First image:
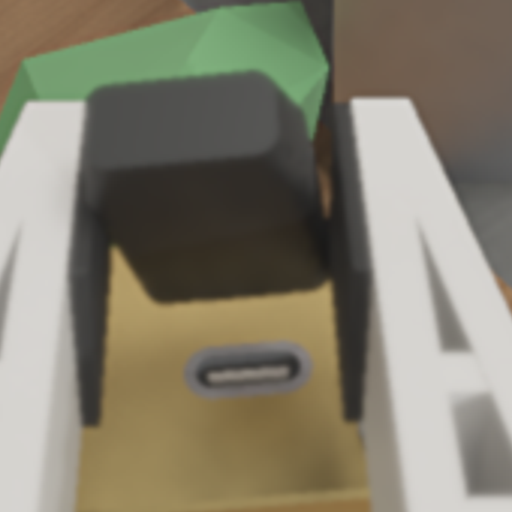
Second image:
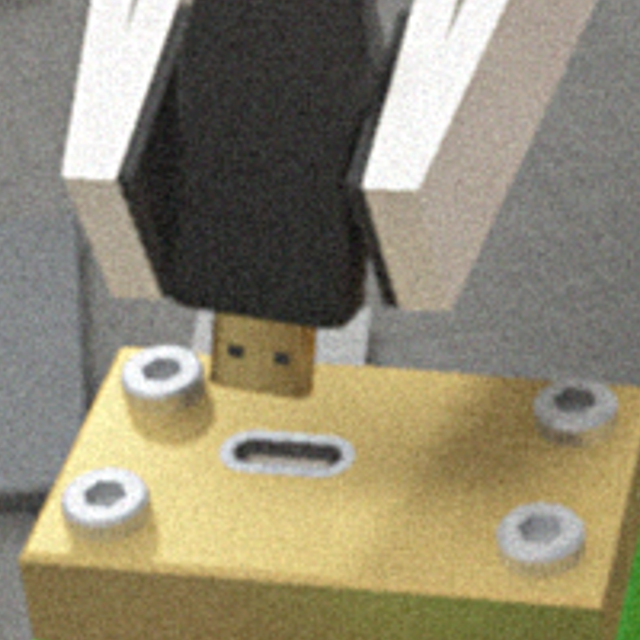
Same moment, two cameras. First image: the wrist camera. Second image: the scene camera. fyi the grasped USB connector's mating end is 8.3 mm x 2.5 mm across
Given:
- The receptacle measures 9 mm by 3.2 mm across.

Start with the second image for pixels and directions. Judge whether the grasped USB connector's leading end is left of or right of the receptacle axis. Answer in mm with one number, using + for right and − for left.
-1
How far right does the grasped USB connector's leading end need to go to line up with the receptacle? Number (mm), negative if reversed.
1
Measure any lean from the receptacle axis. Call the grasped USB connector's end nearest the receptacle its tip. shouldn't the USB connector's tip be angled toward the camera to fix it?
no
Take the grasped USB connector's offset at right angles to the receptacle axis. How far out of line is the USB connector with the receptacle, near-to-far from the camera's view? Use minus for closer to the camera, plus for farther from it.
-2 mm
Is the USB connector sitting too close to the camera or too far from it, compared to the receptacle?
Too close
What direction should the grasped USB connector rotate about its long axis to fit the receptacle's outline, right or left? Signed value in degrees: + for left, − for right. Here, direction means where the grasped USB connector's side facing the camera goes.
-2
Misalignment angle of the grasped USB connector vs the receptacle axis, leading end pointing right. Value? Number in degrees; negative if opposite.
-10
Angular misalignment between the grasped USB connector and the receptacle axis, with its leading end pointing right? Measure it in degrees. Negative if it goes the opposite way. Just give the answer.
-10
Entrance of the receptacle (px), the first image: (248, 369)
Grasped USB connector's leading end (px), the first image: (248, 285)
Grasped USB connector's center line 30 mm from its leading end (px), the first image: (190, 145)
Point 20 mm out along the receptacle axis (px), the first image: (233, 229)
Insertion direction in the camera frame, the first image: [0.03, 0.61, 0.79]
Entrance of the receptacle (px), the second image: (287, 453)
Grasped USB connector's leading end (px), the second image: (260, 388)
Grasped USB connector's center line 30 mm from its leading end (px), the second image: (285, 18)
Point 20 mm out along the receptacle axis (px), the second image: (263, 252)
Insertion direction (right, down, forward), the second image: [0.00, 0.82, 0.58]
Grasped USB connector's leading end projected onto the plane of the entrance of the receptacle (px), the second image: (271, 474)
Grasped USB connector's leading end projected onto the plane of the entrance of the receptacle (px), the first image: (253, 342)
